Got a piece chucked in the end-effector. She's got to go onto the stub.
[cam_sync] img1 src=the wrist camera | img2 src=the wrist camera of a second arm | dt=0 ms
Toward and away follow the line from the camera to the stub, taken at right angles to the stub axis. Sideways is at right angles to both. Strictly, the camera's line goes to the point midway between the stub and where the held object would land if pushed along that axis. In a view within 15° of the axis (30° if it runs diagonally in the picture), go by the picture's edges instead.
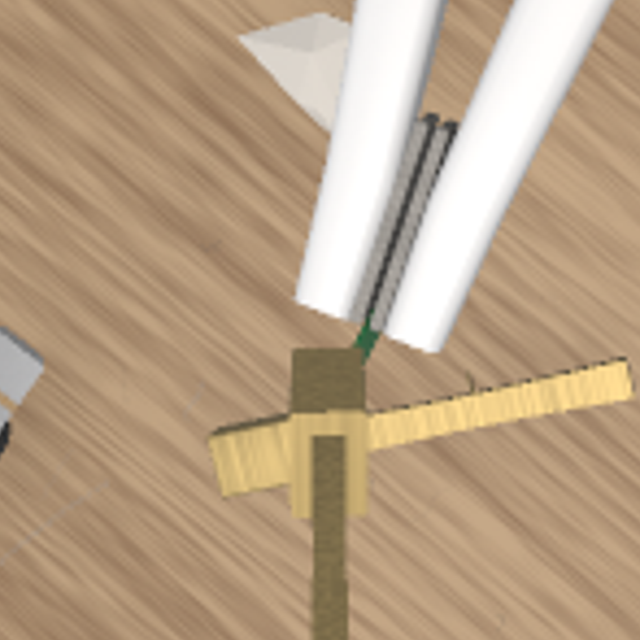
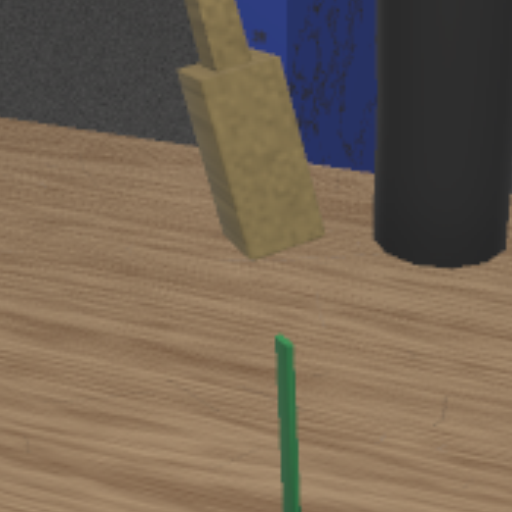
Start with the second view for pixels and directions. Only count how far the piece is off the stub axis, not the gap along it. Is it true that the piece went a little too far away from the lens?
No

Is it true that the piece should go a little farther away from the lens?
Yes

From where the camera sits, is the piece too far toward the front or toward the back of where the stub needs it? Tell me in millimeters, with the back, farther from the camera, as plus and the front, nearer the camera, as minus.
-11 mm

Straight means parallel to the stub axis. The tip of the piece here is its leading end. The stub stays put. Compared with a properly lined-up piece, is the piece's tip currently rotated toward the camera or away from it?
The tip is rotated 5° away from the camera.

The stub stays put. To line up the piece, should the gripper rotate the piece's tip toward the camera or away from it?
Rotate the tip 5° toward the camera.

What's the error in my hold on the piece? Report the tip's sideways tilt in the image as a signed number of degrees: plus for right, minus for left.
12°

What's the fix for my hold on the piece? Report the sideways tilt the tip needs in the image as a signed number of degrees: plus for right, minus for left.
-12°

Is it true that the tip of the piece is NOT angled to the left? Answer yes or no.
yes

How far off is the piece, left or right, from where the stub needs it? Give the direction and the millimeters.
1 mm left
